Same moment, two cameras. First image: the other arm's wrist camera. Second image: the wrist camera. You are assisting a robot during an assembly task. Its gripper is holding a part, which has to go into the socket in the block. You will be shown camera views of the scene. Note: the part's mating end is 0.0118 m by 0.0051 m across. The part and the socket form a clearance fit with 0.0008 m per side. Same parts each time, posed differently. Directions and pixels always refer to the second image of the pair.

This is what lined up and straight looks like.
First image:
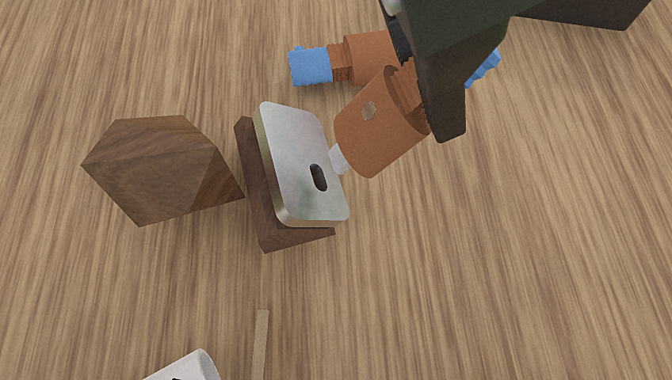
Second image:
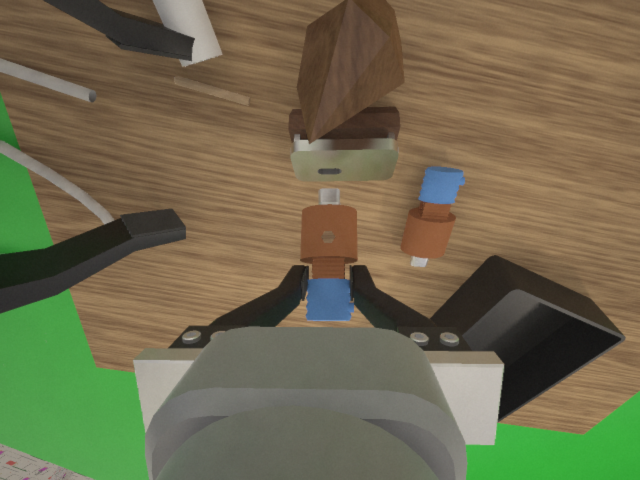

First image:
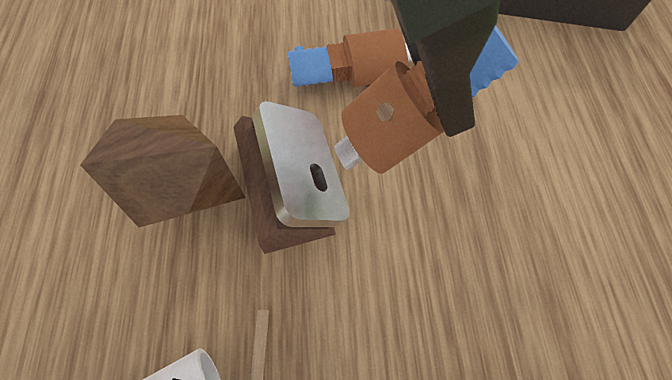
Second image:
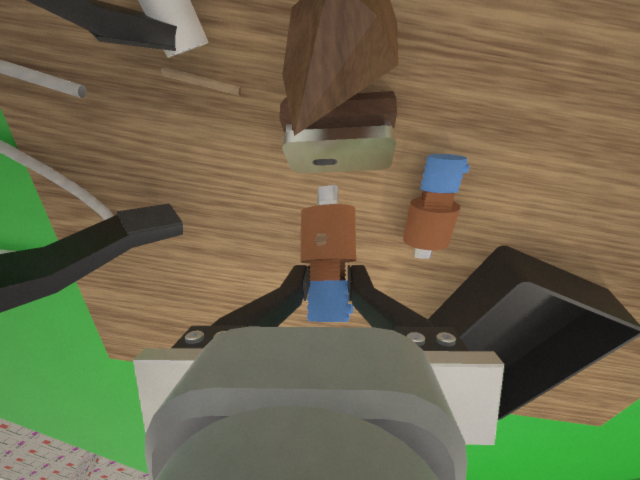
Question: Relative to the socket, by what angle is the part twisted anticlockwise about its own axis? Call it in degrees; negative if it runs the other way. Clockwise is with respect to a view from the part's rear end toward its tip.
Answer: 14
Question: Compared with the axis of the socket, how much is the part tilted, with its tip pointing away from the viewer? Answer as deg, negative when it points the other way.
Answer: -4
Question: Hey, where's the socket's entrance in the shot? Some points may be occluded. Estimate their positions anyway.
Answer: (324, 162)

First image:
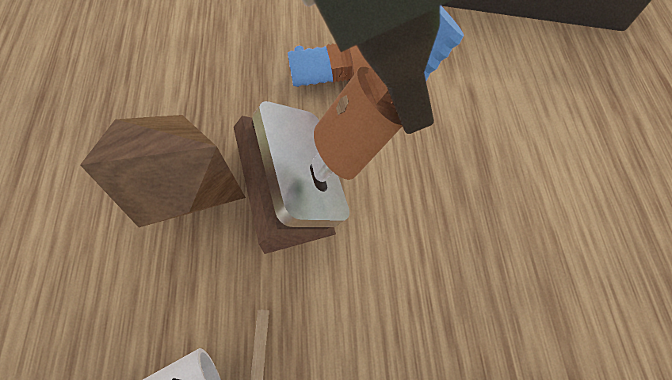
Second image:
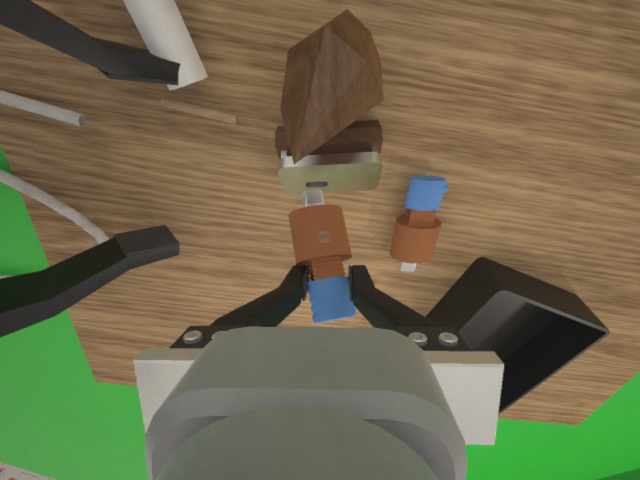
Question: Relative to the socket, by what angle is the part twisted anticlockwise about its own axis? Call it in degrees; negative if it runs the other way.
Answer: -14
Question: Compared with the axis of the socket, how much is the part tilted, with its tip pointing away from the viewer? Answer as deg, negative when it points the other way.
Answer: 1
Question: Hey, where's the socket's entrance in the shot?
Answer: (316, 184)
